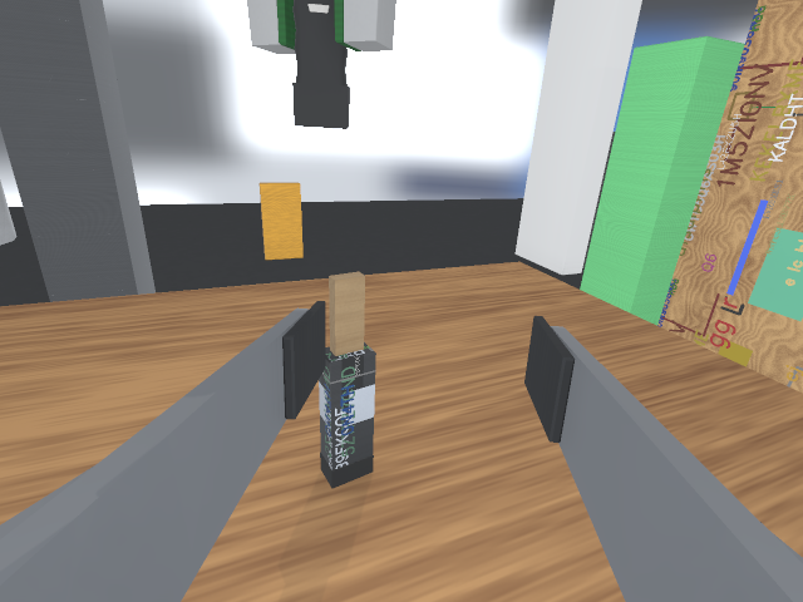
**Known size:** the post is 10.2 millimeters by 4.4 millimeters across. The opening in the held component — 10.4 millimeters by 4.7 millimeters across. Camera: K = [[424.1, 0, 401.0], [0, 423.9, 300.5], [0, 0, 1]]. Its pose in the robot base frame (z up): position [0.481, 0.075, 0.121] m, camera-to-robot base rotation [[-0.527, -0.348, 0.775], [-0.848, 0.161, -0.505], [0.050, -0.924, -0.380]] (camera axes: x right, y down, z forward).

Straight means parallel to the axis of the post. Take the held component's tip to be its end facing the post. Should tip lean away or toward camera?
toward

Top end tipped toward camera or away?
toward

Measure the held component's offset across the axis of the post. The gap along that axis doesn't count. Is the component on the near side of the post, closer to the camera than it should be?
No

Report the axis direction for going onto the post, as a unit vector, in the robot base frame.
[0.00, 0.00, -1.00]

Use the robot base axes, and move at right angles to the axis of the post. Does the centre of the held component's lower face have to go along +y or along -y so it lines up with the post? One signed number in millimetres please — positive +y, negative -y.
-4

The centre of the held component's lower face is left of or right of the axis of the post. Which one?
Left

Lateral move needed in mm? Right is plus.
7 mm

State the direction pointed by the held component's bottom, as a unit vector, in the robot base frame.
[0.05, -0.02, -1.00]

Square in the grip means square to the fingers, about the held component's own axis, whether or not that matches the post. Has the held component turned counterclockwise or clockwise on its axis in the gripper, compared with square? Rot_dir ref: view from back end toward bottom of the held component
Counterclockwise

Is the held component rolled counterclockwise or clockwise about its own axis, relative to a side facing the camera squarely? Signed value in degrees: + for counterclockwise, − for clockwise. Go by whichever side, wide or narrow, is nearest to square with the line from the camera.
-6

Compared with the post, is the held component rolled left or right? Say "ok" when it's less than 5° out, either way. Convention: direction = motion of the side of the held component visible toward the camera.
Left

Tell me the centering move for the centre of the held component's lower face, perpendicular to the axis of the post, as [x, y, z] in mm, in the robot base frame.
[-6.3, -4.5, 0.0]

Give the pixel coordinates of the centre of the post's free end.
[347, 275]

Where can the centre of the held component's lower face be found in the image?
[322, 126]

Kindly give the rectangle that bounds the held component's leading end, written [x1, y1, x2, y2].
[293, 123, 349, 129]

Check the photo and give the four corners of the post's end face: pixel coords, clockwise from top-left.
[328, 275], [358, 271], [365, 275], [334, 280]

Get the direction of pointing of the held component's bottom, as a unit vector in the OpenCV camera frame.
[-0.06, 0.90, 0.43]

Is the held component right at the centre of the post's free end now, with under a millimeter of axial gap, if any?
No

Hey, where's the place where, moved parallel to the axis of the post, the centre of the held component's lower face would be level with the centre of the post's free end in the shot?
[325, 271]
